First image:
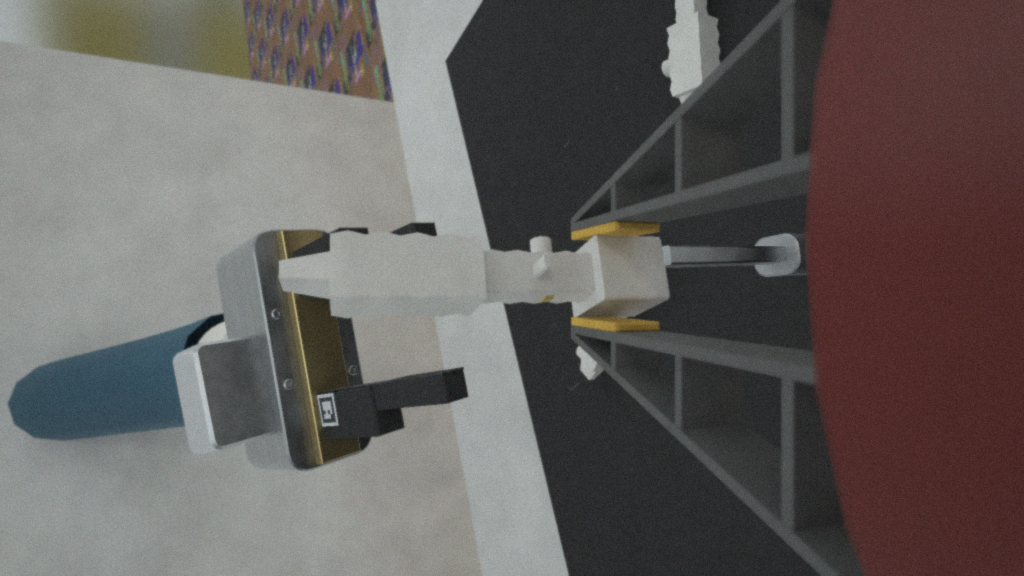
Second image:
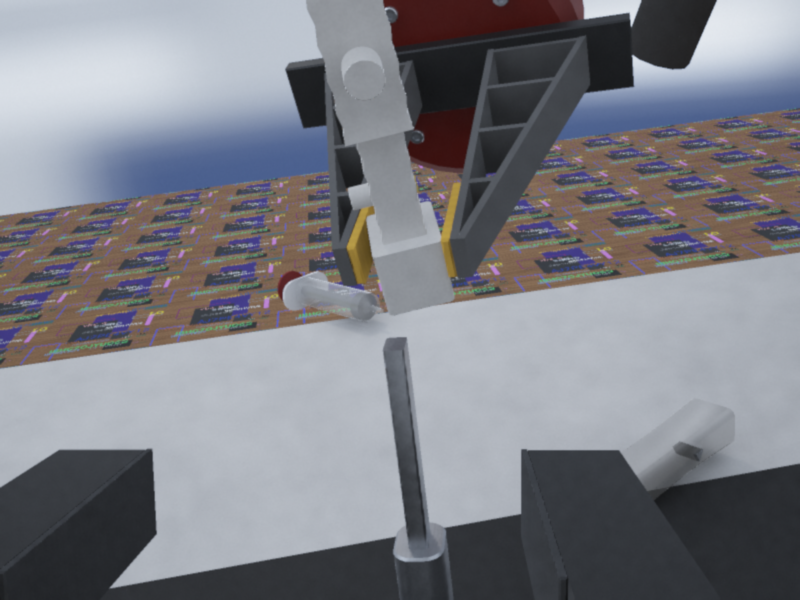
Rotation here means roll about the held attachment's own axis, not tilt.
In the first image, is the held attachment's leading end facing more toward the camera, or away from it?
Away

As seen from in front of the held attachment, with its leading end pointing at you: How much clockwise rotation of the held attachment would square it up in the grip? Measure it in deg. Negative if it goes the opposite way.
-17

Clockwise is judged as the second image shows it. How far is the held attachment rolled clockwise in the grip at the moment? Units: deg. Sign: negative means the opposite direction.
-17

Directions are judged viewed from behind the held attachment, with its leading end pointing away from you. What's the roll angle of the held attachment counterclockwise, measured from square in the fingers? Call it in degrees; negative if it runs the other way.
+17

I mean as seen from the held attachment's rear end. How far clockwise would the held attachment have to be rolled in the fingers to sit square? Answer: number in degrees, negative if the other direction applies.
+17
